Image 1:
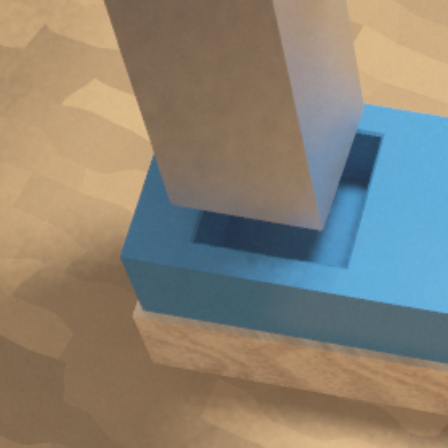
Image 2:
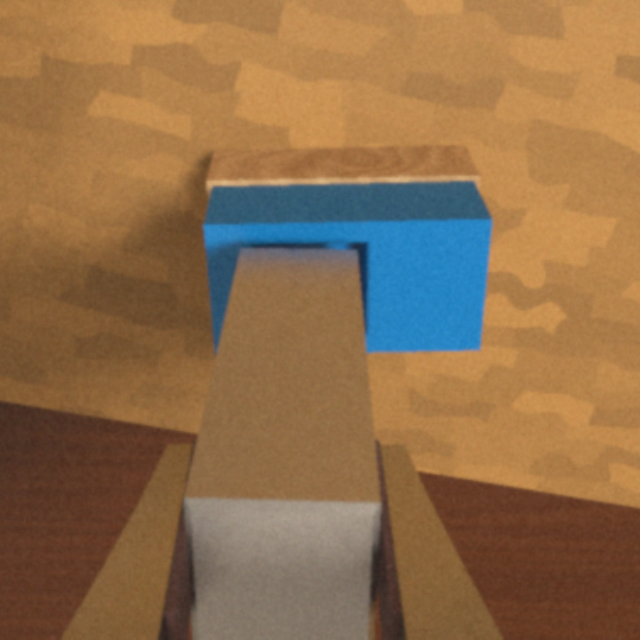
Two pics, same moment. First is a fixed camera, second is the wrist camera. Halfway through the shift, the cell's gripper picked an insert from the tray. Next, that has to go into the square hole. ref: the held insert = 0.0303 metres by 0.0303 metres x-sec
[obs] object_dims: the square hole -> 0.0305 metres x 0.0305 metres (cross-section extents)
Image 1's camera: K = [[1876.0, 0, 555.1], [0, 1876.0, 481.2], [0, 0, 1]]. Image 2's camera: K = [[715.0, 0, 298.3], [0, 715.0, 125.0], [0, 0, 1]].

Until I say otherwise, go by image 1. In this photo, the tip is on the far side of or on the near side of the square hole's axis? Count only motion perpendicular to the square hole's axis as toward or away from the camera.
Far side
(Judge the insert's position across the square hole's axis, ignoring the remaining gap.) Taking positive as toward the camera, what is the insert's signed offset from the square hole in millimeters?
-4 mm
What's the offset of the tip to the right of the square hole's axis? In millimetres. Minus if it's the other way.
-2
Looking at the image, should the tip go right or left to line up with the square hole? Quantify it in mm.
Right, 2 mm
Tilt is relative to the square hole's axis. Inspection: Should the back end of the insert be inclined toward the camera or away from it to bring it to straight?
The back end should be inclined 5° toward the camera.
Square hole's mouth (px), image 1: (288, 187)
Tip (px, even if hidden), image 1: (269, 159)
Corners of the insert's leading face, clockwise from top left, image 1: (223, 93), (357, 115), (318, 228), (180, 204)
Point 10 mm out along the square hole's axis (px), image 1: (281, 159)
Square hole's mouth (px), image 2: (311, 291)
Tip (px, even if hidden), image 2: (298, 297)
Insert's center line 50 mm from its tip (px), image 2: (290, 431)
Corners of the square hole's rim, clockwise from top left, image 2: (254, 245), (367, 243), (366, 335), (259, 337)
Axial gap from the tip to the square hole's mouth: 5 mm
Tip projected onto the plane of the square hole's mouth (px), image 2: (298, 285)
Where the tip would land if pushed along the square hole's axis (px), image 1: (273, 174)
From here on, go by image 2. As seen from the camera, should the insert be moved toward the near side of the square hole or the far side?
far
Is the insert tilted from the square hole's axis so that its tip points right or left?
Right
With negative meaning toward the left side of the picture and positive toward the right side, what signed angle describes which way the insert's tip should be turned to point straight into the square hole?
-2°
